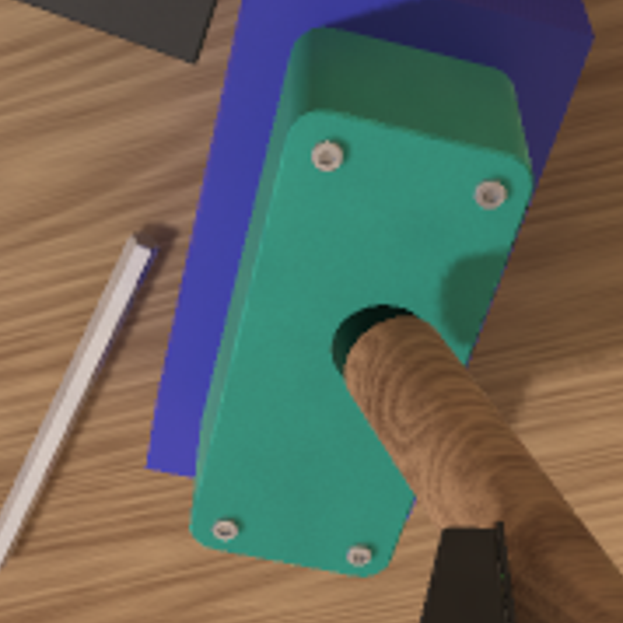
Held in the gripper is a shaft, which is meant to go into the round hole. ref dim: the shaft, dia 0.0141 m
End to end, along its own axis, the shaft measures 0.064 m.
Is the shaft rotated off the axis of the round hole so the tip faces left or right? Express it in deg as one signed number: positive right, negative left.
-20
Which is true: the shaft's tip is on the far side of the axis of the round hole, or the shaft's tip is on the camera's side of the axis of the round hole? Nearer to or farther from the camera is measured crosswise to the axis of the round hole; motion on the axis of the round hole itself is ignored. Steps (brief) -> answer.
Tip at (393, 363), round hole at (382, 349)
Gap along the axis ≈ 10.3 mm
Pushed straight in, it lands at (391, 320)
Its miss has a component of 27.5 px towards the camera
Scale that way ≈ 6.11 px/mm
Offset = 27.5 / 6.11 = 4.5 mm
Final answer: camera's side
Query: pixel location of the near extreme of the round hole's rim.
(379, 305)
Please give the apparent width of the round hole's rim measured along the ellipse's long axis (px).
102
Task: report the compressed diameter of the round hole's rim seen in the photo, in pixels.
85
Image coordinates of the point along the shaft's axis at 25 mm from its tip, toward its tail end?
(471, 473)
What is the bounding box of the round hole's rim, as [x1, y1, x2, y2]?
[331, 305, 433, 390]
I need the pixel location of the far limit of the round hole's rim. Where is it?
(384, 390)
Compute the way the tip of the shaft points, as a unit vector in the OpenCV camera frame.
[-0.32, -0.64, 0.70]
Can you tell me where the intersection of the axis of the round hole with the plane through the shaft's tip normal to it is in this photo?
(384, 391)
